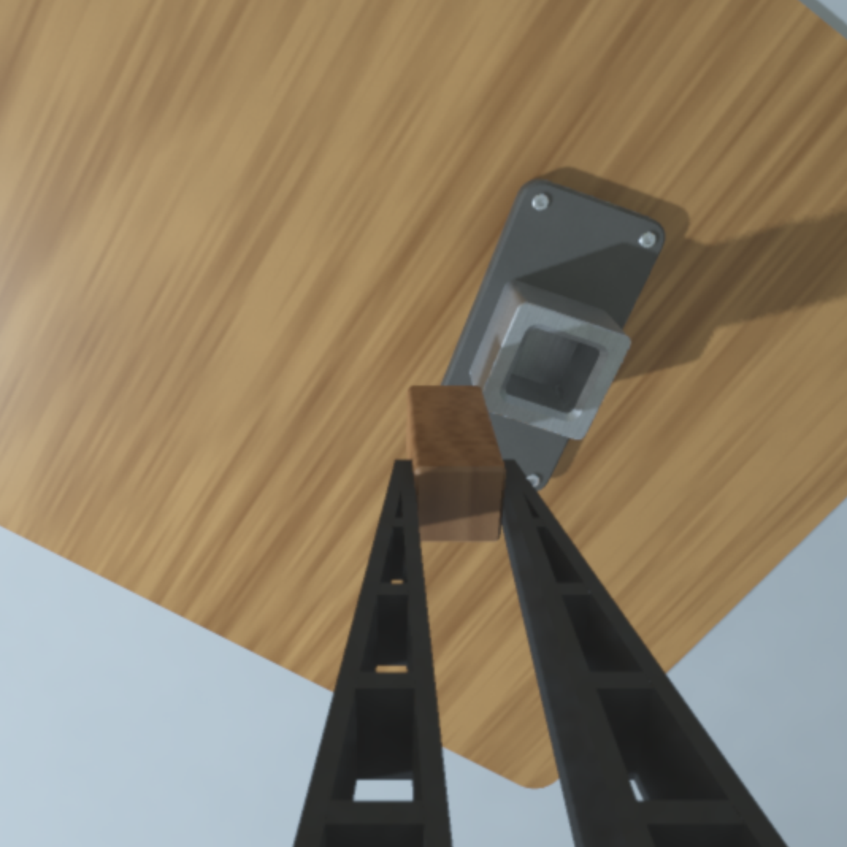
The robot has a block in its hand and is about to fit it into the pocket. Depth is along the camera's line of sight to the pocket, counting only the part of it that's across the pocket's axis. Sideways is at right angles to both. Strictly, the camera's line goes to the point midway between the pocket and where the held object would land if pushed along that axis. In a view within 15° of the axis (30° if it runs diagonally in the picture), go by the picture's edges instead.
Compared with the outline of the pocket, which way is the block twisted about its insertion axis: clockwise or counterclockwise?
It's twisted counterclockwise.

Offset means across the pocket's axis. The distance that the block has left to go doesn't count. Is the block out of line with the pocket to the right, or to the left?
left

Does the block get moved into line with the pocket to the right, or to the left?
right

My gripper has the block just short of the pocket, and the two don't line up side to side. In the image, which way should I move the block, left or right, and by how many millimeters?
Right, 30.7 mm

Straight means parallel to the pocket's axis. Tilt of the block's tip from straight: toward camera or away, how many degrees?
Toward, 3°

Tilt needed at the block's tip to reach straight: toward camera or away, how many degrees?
Away, 3°

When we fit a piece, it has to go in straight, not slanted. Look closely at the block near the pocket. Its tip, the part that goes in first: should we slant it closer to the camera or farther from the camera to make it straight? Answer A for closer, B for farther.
B
